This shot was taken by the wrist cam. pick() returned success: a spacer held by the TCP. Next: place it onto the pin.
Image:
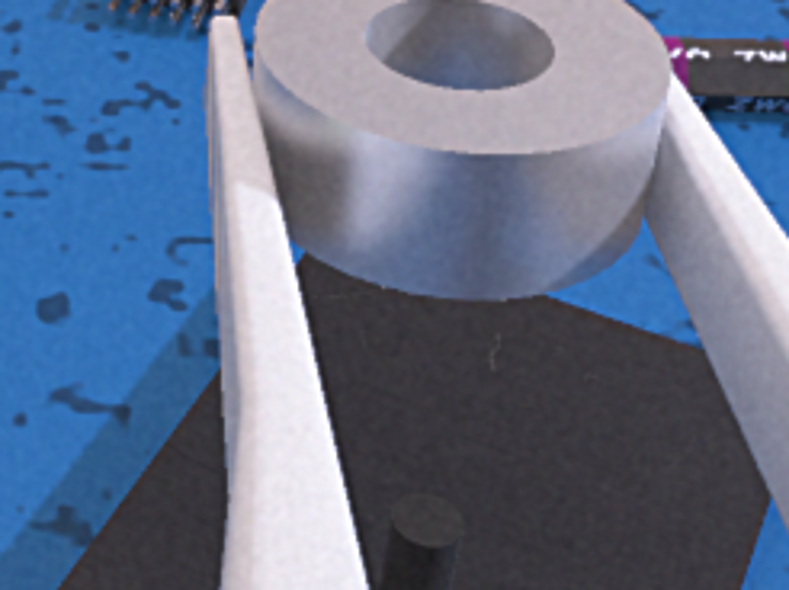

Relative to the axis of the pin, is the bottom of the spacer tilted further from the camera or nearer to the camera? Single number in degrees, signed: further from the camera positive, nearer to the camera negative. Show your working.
If it were straight, the spacer would be seen about 55° from end-on
It's seen about 56° from end-on
Its upper end leans 56 - 55 = 1° further from the camera, so its bottom points nearer to the camera
Final answer: -1
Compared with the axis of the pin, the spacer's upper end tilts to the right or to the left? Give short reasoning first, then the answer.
Bottom at (439, 181)
10 mm back along its center line: (453, 76)
If it were straight, that would be at (457, 78)
The difference has a component of 4.2 px to the left
At about 13.36 px/mm, that's 4.2 / 13.36 = 0.3 mm
Its upper end leans asin(0.3 / 10) = 2° that way, so its bottom points to the right
Final answer: Left
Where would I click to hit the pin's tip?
(427, 519)
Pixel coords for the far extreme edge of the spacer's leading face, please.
(459, 85)
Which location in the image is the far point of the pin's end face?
(431, 494)
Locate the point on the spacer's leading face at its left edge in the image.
(250, 150)
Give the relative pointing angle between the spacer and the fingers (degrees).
95
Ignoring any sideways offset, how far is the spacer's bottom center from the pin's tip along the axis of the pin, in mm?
38.8 mm
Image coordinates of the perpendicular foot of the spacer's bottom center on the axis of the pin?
(492, 181)
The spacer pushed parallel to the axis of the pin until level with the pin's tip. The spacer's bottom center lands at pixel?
(381, 519)
